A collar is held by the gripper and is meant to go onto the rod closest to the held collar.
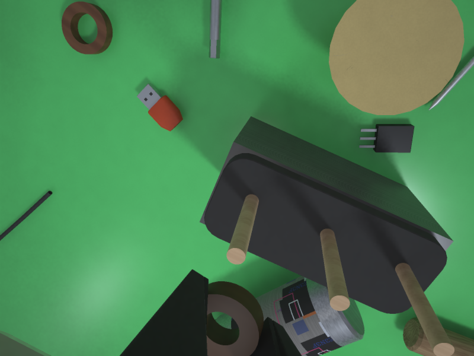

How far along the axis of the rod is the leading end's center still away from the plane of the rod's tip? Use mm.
25 mm
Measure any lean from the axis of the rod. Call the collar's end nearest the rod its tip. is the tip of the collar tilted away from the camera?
yes
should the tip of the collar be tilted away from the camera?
no
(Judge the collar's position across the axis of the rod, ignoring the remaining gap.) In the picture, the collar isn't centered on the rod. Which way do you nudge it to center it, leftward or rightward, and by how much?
Leftward, 2 mm
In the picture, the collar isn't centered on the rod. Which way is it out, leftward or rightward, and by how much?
Rightward, 2 mm
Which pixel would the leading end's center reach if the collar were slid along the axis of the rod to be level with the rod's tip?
(241, 259)
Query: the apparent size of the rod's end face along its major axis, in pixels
19
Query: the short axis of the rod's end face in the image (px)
16
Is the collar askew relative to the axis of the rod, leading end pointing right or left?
right
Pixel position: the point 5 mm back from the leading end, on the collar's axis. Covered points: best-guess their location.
(222, 325)
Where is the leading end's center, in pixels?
(228, 313)
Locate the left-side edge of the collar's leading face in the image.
(195, 299)
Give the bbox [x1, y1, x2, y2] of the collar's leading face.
[194, 280, 263, 344]
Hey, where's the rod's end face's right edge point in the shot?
(245, 258)
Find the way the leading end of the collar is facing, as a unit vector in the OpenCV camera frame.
[0.28, -0.25, 0.93]
